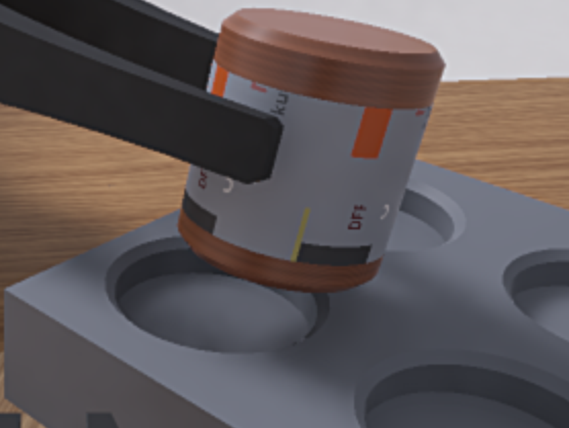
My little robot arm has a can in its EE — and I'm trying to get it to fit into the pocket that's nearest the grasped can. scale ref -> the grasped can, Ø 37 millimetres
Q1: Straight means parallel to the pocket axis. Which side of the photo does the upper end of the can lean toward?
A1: The right.
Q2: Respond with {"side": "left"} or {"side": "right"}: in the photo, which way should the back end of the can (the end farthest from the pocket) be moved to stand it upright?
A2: {"side": "left"}
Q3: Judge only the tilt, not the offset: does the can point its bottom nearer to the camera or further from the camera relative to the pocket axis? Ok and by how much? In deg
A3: Nearer, 7.8 degrees
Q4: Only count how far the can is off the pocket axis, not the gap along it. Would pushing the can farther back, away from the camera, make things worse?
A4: No
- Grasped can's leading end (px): (273, 253)
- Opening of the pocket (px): (215, 288)
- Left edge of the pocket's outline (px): (116, 273)
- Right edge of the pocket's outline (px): (319, 304)
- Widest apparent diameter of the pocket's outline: 205 px
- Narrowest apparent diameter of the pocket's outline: 104 px
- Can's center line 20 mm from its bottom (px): (301, 149)
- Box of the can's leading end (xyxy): [185, 218, 363, 293]
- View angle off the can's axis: 69.7 degrees
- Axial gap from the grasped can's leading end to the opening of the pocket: 11 mm
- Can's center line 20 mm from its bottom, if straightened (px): (291, 152)
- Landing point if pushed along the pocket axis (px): (264, 305)
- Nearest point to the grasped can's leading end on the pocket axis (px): (223, 237)
